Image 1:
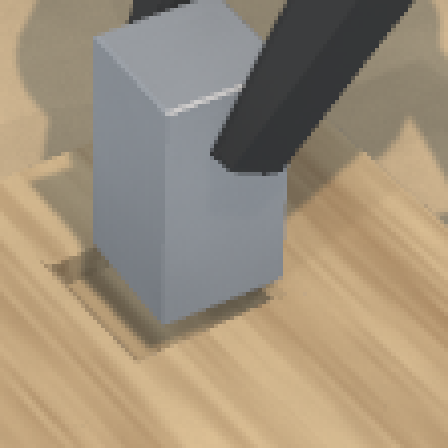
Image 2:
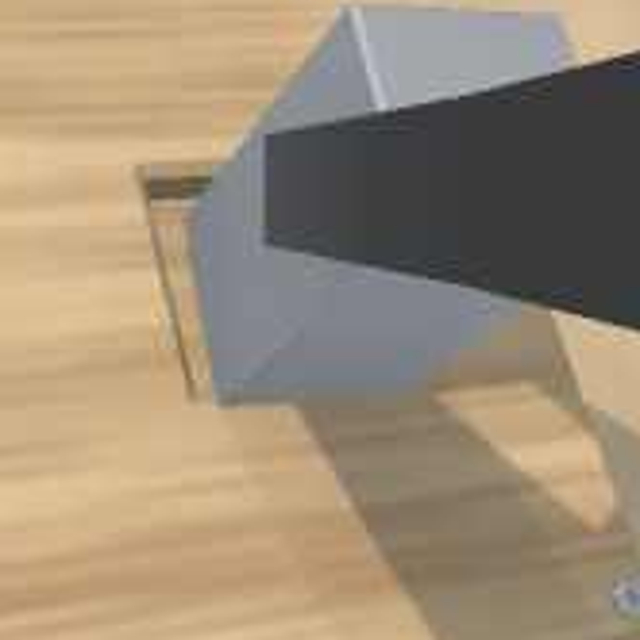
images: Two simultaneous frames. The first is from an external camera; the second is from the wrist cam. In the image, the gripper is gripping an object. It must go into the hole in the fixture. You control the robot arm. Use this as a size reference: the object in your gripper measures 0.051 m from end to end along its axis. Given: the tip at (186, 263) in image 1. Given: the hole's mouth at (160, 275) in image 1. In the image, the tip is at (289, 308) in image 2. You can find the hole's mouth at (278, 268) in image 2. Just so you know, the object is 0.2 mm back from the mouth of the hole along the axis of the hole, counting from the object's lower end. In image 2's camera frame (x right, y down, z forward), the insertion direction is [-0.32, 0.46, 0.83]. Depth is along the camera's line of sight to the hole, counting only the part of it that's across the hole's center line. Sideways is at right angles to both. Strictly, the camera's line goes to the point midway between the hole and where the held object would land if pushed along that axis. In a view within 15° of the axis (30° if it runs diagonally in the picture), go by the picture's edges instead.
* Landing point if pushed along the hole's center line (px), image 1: (186, 264)
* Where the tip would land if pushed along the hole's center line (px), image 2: (289, 309)
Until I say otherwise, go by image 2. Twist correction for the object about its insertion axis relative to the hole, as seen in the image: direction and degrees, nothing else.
counterclockwise 3°
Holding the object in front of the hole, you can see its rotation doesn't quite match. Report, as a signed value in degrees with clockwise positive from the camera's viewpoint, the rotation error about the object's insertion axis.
+3 degrees
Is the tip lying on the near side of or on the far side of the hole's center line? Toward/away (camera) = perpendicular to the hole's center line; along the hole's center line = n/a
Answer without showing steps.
Near side
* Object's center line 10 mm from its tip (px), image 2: (322, 277)
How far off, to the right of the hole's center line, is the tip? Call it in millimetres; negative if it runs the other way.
5
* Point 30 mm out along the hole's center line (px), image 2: (382, 160)
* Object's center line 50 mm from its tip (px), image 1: (192, 54)
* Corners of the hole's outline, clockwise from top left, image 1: (49, 259), (182, 202), (273, 292), (138, 353)
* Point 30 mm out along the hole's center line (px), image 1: (163, 152)
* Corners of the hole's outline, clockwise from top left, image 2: (147, 173), (346, 163), (408, 364), (200, 388)
